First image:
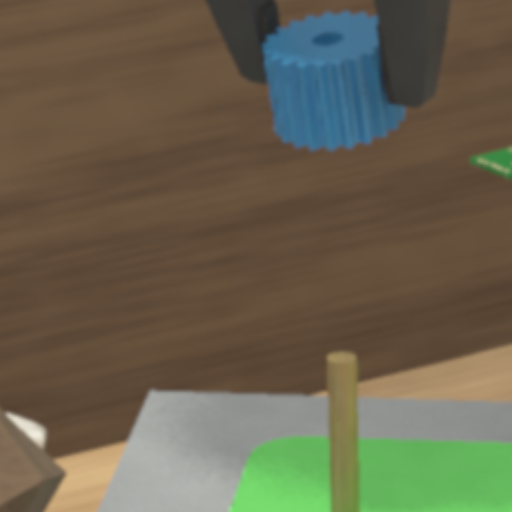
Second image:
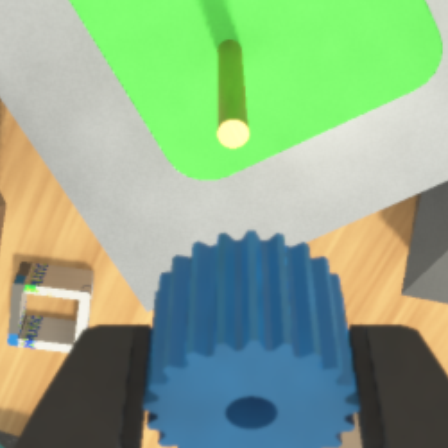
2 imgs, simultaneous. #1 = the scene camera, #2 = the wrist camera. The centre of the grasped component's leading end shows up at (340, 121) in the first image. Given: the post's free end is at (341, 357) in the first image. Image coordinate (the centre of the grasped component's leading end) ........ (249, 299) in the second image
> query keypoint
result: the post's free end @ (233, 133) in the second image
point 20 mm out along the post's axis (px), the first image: (339, 261)
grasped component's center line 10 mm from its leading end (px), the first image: (333, 74)
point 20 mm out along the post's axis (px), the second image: (235, 187)
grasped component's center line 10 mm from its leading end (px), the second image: (250, 360)
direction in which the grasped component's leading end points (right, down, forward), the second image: [0.00, -0.54, 0.84]
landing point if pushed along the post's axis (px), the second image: (239, 135)
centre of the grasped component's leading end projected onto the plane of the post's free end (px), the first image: (345, 359)

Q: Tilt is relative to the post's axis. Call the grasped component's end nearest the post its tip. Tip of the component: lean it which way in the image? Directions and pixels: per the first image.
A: Left

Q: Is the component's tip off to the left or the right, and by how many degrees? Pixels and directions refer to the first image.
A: The right, 6°

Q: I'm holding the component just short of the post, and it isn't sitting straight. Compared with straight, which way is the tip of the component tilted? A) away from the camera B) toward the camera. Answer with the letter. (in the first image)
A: A

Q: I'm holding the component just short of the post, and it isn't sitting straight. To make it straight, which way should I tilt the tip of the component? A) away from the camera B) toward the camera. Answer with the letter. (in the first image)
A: B

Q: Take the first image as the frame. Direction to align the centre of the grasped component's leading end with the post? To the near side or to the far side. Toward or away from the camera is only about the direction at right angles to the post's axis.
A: far side

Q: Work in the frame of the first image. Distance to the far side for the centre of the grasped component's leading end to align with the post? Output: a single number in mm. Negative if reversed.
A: 0.9

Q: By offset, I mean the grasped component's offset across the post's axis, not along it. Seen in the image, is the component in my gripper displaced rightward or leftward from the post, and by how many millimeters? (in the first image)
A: Rightward, 0.7 mm

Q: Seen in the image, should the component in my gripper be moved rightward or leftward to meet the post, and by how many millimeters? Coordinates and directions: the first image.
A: Leftward, 0.7 mm

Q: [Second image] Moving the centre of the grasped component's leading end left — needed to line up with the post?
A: yes

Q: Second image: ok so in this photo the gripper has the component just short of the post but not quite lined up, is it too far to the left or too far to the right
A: too far to the right
